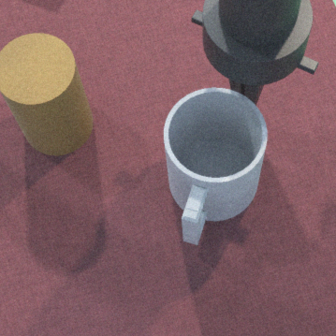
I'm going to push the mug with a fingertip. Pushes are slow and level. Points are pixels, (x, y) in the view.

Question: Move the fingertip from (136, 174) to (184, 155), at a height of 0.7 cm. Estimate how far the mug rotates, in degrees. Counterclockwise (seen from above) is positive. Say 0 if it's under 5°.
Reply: -30
